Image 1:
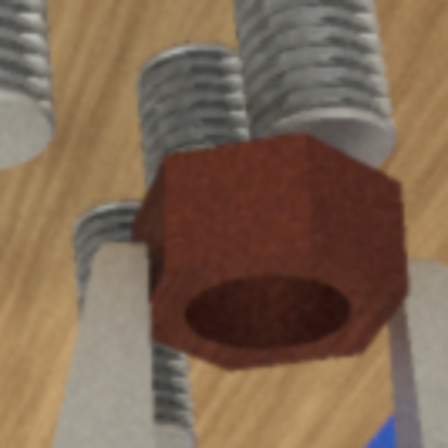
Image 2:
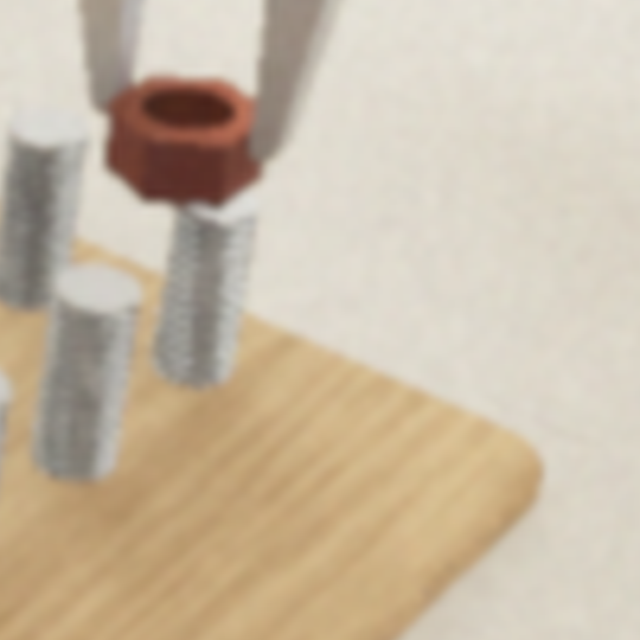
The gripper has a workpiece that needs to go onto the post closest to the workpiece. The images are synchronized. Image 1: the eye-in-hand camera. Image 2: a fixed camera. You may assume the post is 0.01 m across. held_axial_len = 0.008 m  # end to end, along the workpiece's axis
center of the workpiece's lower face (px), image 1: (263, 199)
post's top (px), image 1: (323, 153)
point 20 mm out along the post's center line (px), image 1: (361, 428)
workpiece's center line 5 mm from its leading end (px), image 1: (266, 266)
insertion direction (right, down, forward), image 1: [-0.06, -0.90, 0.42]
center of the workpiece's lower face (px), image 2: (183, 174)
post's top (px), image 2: (218, 199)
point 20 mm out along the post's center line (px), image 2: (244, 45)
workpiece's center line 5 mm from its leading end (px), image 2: (186, 135)
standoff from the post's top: 2.5 mm
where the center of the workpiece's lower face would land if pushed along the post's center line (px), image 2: (180, 193)
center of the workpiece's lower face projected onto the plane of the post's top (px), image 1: (259, 167)

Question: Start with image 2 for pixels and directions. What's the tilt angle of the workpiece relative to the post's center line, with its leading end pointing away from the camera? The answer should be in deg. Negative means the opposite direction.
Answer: -1

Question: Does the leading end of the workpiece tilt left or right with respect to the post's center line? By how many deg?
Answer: 4° right

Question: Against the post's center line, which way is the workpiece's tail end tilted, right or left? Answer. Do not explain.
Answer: left

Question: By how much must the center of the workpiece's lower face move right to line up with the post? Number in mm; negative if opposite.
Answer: 4.4
